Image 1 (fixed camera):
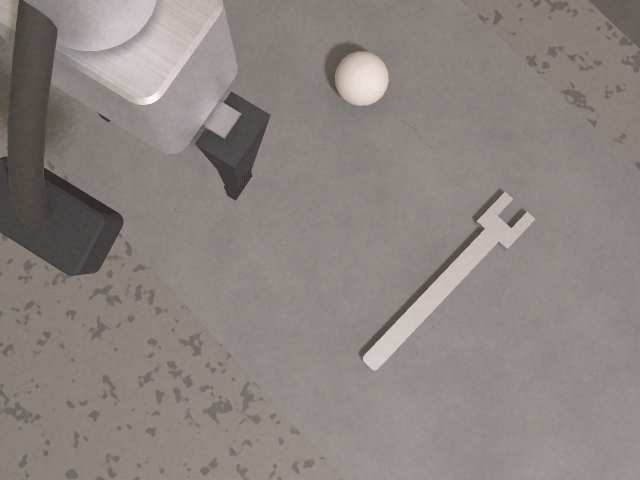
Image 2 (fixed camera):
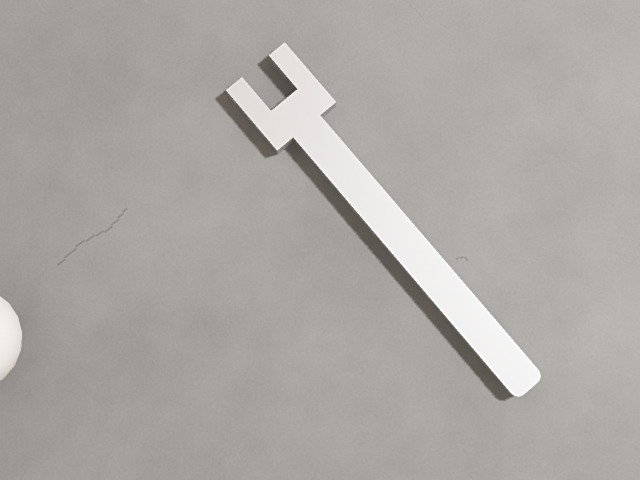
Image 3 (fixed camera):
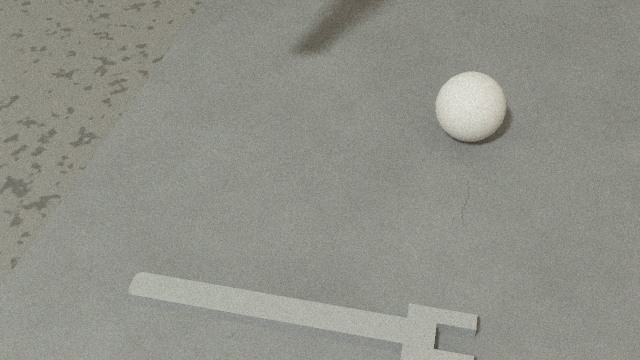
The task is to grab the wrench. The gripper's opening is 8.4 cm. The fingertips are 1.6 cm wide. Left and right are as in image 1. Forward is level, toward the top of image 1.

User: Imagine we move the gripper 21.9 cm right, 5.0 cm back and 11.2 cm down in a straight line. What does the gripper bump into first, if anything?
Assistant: The table
